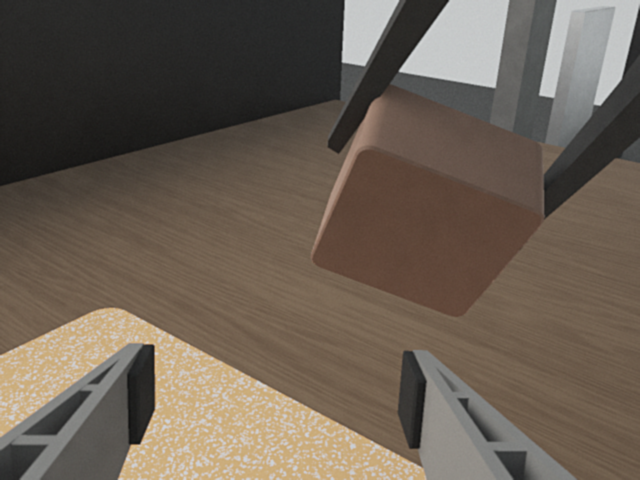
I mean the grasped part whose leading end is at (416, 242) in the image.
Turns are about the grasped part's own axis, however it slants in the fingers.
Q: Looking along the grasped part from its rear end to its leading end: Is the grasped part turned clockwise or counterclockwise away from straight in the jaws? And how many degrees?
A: Clockwise, 14.5°

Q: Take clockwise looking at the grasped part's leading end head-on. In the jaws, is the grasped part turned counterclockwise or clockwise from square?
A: Counterclockwise

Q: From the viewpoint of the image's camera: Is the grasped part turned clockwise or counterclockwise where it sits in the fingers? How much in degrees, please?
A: Counterclockwise, 14.5°
